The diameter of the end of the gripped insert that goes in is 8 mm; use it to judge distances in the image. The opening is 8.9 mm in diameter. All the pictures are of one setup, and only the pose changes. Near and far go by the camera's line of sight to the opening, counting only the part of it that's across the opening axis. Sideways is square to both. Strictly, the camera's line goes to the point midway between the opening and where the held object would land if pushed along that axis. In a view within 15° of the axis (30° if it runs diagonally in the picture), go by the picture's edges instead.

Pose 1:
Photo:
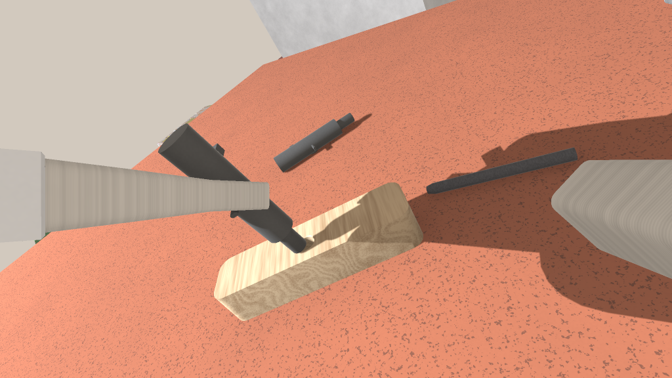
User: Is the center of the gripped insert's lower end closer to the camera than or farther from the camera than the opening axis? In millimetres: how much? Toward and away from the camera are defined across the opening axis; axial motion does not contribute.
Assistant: closer, 1.4 mm
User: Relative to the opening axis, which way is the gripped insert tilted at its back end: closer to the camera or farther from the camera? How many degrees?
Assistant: closer, 1°
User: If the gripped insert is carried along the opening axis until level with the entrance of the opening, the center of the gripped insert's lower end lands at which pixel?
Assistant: (301, 248)
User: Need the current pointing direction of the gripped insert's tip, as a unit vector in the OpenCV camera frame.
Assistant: [0.55, 0.61, 0.57]
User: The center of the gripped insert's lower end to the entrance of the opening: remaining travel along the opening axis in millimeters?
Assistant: 1.6 mm

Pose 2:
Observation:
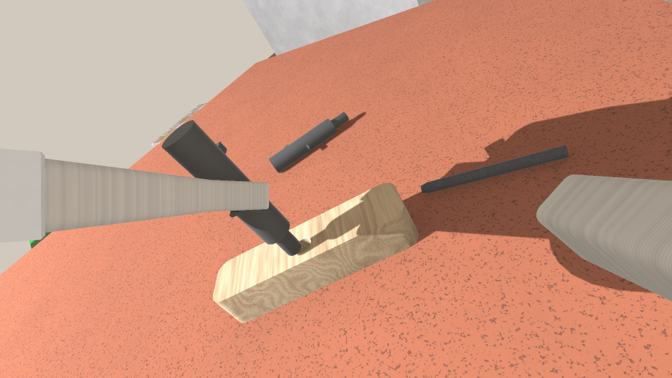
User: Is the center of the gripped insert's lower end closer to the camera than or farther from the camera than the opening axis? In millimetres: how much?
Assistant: closer, 1.6 mm
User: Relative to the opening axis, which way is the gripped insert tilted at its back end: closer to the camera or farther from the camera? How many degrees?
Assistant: closer, 2°
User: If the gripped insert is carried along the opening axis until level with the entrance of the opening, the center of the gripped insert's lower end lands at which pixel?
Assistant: (297, 252)
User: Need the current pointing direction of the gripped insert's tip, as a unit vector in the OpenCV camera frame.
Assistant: [0.49, 0.64, 0.58]
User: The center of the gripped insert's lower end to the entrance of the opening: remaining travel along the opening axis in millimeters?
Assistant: 2.4 mm

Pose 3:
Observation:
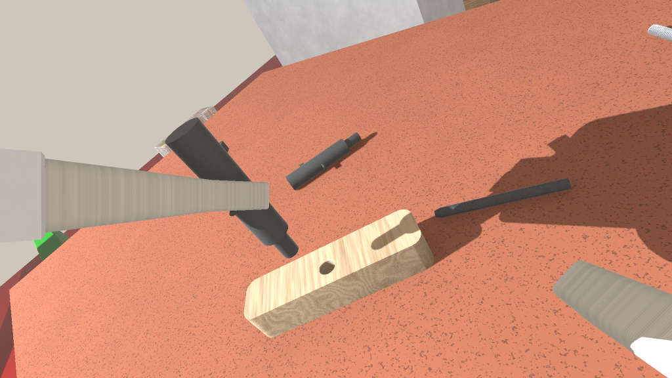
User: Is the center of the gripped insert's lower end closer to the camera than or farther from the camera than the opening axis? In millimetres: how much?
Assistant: closer, 4.1 mm
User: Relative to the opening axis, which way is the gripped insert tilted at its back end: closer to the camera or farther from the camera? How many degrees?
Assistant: closer, 2°
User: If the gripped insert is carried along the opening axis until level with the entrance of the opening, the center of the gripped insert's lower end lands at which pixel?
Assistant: (318, 282)
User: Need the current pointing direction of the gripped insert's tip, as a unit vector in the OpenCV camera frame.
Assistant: [0.46, 0.68, 0.57]
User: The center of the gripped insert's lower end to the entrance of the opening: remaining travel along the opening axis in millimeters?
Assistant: 25.2 mm

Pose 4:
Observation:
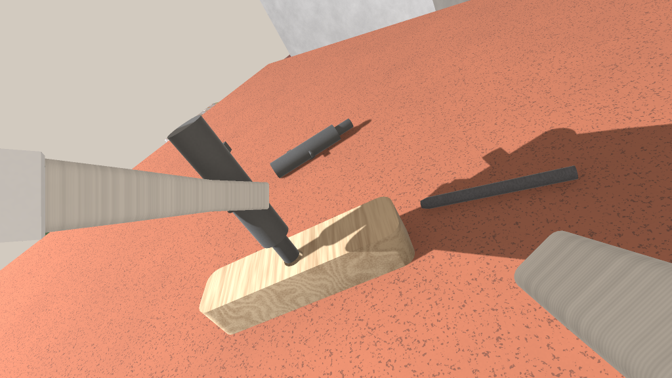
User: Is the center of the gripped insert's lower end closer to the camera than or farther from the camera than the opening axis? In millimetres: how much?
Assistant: closer, 0.2 mm
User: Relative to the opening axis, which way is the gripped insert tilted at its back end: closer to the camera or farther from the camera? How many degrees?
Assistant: farther, 3°
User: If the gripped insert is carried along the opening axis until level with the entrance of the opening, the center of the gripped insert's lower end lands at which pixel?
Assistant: (293, 258)
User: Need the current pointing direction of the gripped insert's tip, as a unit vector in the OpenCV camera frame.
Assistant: [0.47, 0.73, 0.49]
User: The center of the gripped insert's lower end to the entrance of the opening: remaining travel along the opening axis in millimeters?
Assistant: 1.0 mm

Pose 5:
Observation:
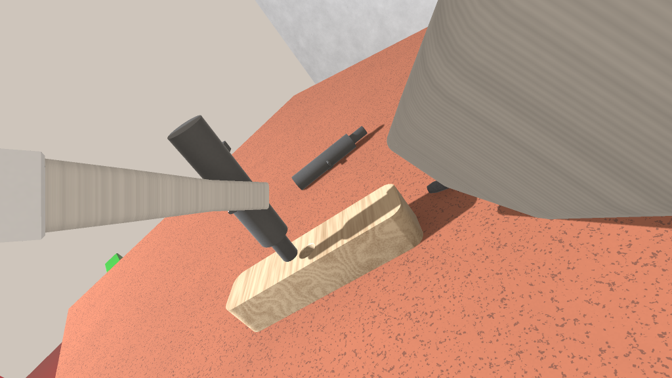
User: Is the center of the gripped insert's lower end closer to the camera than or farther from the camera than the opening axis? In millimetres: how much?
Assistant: closer, 3.3 mm
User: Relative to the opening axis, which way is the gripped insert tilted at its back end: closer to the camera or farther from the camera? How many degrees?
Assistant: closer, 9°
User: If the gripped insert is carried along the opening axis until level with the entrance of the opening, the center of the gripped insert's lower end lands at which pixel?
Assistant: (298, 263)
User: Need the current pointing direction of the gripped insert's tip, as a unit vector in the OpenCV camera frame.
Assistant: [0.45, 0.72, 0.53]
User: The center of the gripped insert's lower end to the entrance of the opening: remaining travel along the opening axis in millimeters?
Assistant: 6.1 mm

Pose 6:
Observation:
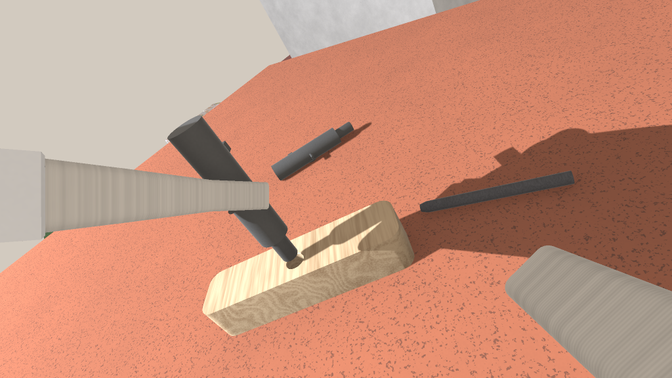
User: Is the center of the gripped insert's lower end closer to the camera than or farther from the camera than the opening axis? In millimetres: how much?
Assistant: 0.0 mm
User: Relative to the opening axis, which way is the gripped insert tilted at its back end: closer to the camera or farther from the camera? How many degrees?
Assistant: 0°
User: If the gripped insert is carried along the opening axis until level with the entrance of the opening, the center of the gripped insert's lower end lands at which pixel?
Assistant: (295, 260)
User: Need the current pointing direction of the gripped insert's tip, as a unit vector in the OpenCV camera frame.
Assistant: [0.45, 0.72, 0.53]
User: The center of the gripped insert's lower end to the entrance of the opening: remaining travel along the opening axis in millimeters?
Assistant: 4.0 mm

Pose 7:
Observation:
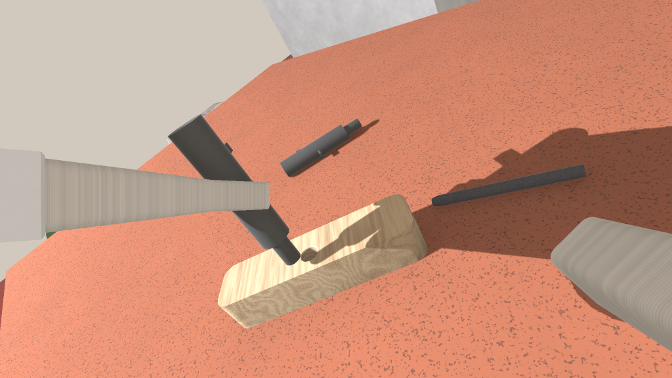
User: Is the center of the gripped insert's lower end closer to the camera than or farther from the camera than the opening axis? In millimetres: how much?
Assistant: closer, 4.1 mm
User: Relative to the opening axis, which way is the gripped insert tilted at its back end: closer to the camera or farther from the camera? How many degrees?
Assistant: farther, 6°
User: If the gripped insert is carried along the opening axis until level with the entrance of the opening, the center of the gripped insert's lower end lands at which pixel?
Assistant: (300, 267)
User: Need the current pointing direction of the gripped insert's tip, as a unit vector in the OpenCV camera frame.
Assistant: [0.49, 0.75, 0.43]
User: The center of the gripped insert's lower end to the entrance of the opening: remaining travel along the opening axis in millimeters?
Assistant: 6.4 mm

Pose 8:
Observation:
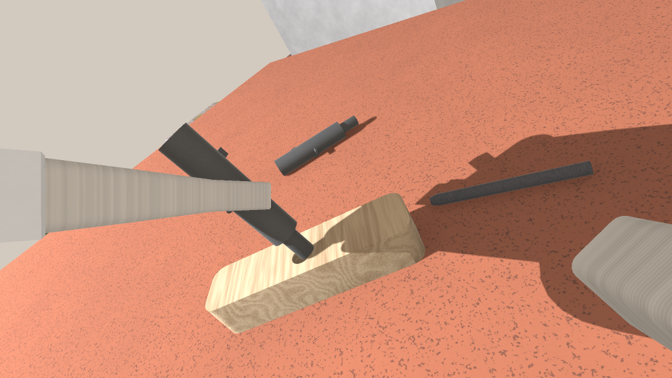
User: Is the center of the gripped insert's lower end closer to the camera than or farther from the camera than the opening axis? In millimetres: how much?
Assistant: closer, 2.6 mm
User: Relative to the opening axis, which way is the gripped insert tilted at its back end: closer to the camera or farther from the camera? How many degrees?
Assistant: farther, 11°
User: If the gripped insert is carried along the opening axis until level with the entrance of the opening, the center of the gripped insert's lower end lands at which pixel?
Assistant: (308, 253)
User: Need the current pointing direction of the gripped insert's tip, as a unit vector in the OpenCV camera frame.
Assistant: [0.66, 0.65, 0.38]
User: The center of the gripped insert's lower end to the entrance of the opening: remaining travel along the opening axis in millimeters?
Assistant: 1.1 mm
